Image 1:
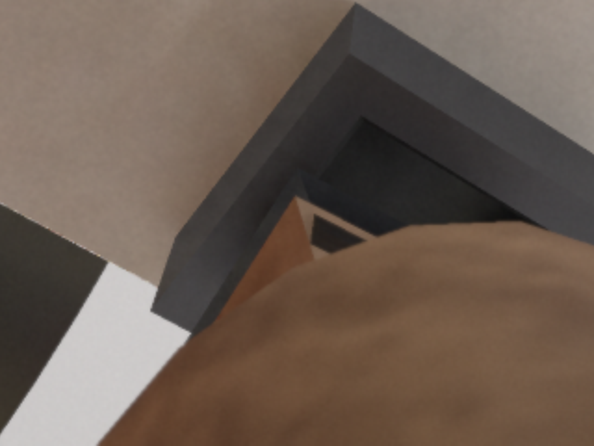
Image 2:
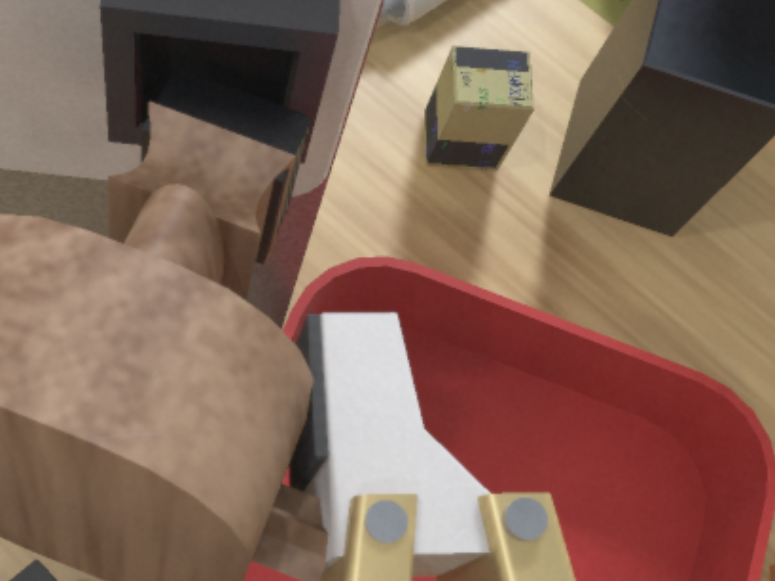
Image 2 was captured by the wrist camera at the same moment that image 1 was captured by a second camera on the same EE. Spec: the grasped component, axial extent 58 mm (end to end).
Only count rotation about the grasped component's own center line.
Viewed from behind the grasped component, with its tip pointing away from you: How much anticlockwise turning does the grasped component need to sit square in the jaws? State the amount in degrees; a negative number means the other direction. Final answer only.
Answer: +2
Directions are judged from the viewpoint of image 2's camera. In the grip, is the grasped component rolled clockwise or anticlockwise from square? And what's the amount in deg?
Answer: clockwise, 2°
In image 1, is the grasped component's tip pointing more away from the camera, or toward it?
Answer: away
